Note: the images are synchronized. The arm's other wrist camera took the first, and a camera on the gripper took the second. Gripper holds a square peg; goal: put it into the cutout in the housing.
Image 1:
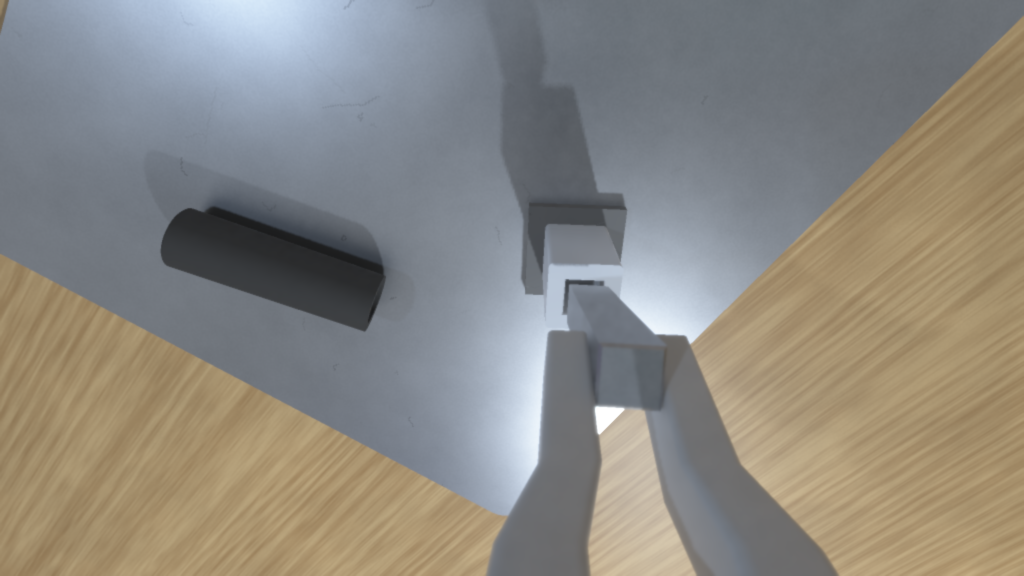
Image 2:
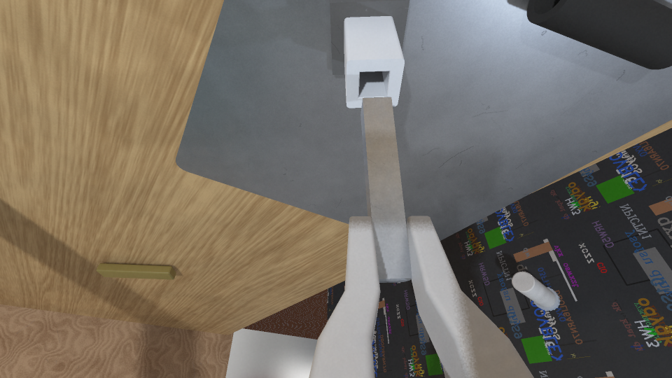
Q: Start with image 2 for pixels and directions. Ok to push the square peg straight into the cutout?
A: Not yet. Swing the square peg's tail end 2° right and 17° toward the camera, pivoting on its tip. Shift the square peg 0.5 mm right and 2.8 mm toward the camera. Then guide it straight in.
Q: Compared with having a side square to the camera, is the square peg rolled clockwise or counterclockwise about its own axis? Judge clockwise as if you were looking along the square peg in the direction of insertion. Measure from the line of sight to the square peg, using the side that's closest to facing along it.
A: Clockwise
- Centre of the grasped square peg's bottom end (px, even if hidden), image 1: [587, 303]
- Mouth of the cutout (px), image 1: [583, 297]
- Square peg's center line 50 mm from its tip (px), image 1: [612, 347]
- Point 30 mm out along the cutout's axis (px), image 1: [593, 348]
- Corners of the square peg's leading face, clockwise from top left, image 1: [570, 286], [605, 287], [602, 321], [568, 319]
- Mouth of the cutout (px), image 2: [373, 85]
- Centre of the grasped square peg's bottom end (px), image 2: [375, 105]
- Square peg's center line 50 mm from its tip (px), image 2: [386, 223]
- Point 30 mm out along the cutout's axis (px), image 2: [380, 133]
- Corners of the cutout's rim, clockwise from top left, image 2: [359, 72], [389, 71], [386, 96], [358, 97]
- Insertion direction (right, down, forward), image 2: [-0.01, -0.80, 0.60]
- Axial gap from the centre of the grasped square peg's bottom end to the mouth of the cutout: 9.9 mm
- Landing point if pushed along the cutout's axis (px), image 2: [373, 90]
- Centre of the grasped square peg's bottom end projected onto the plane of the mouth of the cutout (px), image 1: [583, 289]
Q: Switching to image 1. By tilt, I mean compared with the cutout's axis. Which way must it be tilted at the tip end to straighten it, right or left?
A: right
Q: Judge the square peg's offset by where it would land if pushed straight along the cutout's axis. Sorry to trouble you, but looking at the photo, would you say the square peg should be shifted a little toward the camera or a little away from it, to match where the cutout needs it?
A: away
